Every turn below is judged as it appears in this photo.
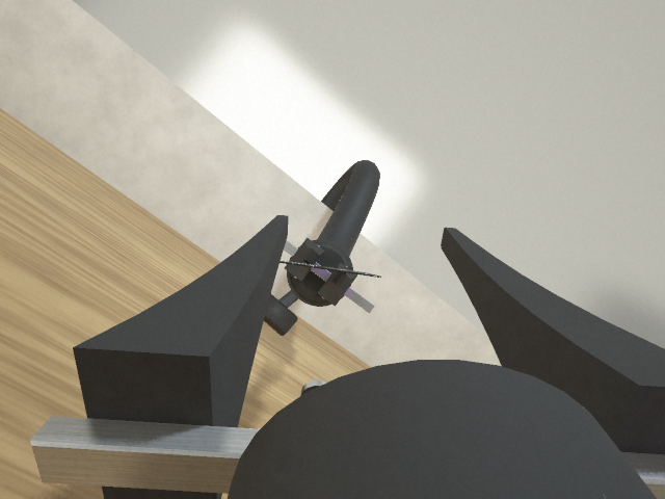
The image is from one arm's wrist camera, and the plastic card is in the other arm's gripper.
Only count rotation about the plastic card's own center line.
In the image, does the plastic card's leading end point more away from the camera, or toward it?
toward
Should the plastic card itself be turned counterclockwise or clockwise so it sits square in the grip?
clockwise
